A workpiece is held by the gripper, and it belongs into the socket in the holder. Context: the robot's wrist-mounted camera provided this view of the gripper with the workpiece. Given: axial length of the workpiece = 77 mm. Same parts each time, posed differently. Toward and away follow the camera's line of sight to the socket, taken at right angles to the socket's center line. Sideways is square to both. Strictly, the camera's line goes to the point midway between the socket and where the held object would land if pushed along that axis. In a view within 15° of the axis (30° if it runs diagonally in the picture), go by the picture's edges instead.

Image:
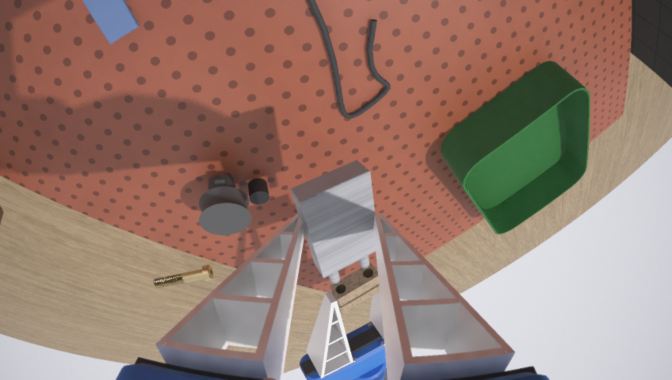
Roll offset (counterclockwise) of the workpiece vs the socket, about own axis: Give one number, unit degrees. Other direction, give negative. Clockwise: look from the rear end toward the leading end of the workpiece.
-0.4
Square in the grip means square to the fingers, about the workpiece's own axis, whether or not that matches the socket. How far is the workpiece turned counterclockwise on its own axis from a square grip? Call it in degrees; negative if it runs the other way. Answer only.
28.6
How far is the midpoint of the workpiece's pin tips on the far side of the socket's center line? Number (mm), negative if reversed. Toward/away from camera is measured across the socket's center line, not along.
1.1
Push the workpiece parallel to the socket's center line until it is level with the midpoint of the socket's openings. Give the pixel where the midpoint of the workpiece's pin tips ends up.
[351, 279]
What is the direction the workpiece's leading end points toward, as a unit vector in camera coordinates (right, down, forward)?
[0.16, 0.77, 0.62]
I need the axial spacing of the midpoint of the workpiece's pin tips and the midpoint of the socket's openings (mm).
14.2 mm

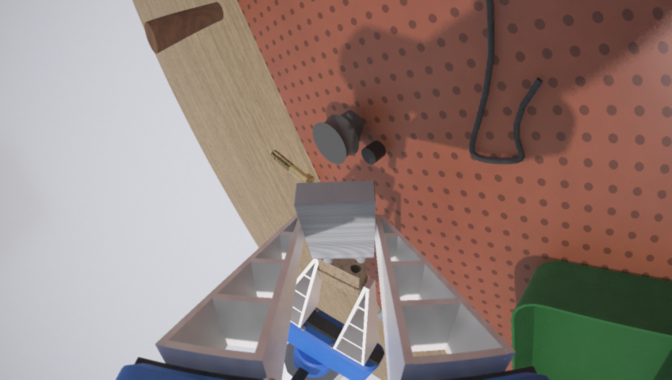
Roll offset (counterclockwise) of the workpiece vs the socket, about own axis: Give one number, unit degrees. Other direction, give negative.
28.9
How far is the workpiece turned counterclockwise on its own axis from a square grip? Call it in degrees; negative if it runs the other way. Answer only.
0.2
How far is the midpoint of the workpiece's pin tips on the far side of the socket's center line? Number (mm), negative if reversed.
-3.1
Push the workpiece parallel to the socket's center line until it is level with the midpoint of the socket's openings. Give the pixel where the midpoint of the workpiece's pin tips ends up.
[344, 265]
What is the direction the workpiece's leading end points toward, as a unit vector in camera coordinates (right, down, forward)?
[0.09, 0.60, 0.80]
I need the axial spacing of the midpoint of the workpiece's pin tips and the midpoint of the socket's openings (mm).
7.9 mm

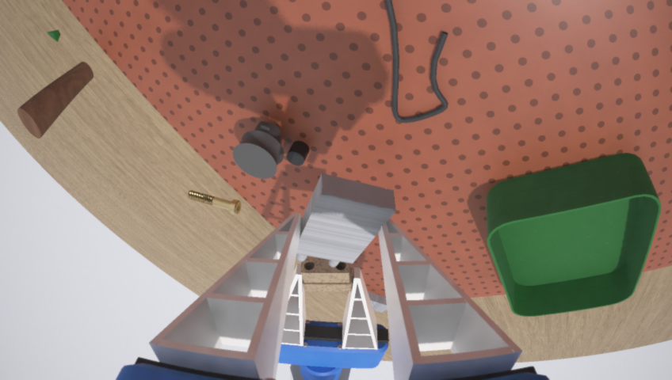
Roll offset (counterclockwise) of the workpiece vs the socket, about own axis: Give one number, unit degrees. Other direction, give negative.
0.0
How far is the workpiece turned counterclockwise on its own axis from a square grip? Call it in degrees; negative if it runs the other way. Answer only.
0.1
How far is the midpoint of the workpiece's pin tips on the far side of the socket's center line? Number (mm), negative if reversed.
-0.4
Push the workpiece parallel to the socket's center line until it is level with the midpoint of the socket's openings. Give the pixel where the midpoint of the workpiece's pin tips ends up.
[318, 267]
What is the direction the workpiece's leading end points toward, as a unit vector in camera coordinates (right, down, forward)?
[-0.32, 0.60, 0.74]
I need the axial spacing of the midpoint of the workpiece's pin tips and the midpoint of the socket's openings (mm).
10.7 mm

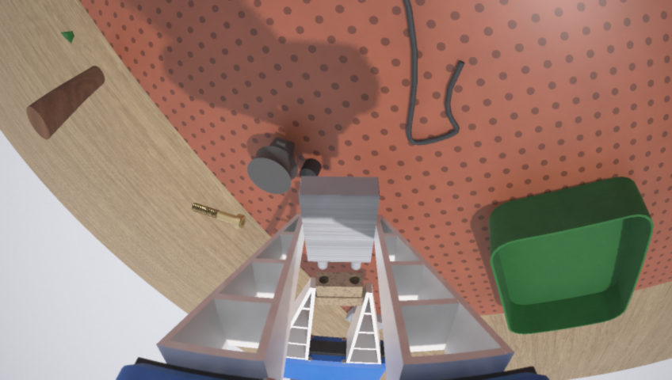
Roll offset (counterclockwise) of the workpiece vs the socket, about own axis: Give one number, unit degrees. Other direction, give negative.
0.0
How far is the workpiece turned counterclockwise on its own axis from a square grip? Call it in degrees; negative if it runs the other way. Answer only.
0.0
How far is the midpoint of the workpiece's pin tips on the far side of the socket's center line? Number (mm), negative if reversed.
0.0
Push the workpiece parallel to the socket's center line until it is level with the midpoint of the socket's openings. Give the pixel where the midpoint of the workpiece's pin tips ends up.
[339, 279]
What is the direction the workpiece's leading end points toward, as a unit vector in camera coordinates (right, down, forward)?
[0.01, 0.69, 0.73]
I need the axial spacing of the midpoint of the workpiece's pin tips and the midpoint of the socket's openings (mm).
19.6 mm

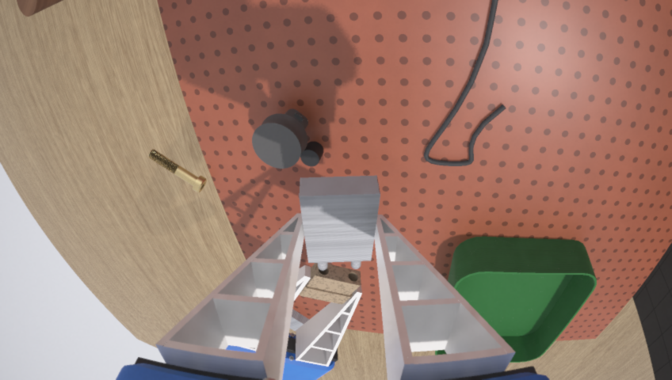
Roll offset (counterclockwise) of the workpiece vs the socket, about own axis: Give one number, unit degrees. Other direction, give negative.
3.5
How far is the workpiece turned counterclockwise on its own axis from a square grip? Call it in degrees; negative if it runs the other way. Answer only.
3.5
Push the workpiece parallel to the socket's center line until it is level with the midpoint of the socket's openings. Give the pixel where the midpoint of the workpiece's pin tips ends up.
[335, 270]
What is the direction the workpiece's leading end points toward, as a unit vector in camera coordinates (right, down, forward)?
[0.01, 0.69, 0.73]
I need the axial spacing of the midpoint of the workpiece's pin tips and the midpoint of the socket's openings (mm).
7.0 mm
